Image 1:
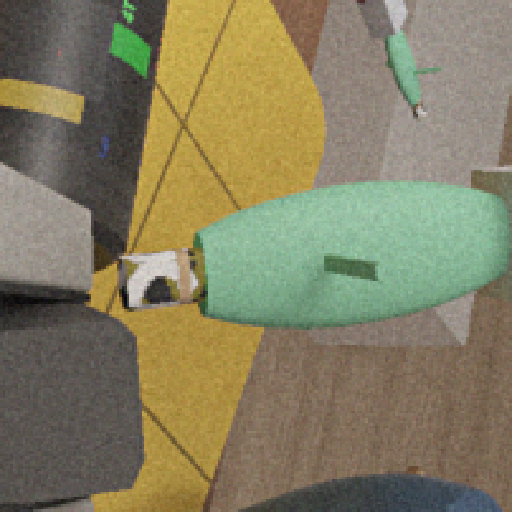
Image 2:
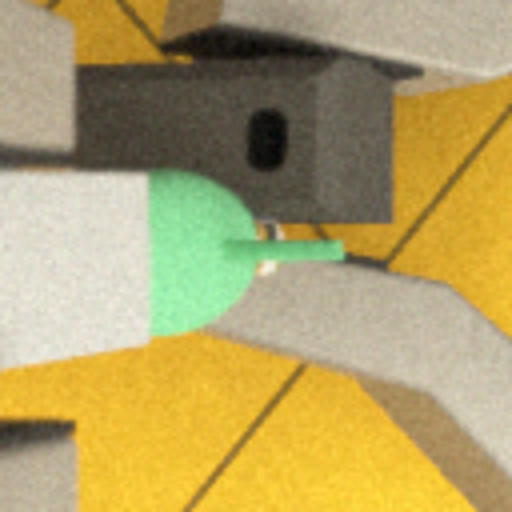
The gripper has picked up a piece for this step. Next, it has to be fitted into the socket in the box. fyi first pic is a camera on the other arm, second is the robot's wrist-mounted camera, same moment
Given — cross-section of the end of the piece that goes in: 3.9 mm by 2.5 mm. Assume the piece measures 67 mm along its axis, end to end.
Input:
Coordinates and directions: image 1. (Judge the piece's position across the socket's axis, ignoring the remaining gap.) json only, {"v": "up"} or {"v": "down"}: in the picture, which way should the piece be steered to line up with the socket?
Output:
{"v": "down"}
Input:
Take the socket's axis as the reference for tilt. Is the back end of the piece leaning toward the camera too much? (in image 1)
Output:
No
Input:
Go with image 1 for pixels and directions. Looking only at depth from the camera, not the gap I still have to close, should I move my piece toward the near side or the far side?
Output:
Toward the far side.
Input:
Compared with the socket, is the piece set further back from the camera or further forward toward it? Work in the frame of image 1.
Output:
Further forward
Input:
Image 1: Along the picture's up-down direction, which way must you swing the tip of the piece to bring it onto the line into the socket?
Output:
Upward
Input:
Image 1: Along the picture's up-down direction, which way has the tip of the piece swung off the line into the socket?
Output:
Downward
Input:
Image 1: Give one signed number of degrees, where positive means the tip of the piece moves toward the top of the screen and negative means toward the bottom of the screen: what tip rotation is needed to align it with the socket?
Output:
2
